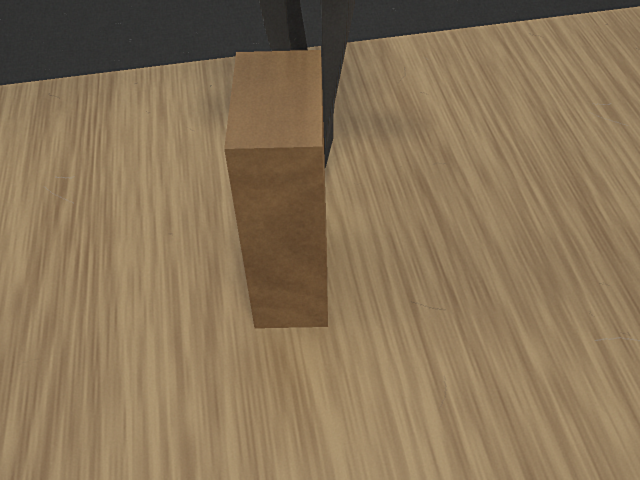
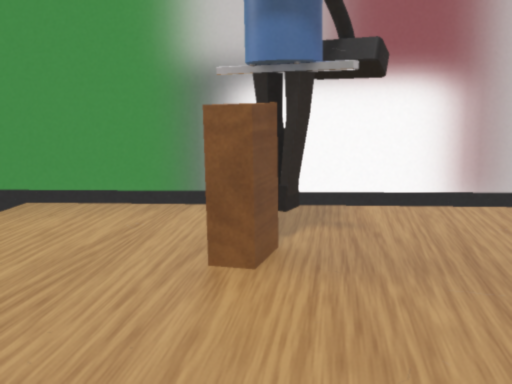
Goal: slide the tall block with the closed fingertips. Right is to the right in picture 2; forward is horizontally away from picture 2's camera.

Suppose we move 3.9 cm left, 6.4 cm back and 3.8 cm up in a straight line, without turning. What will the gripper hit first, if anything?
The tall block
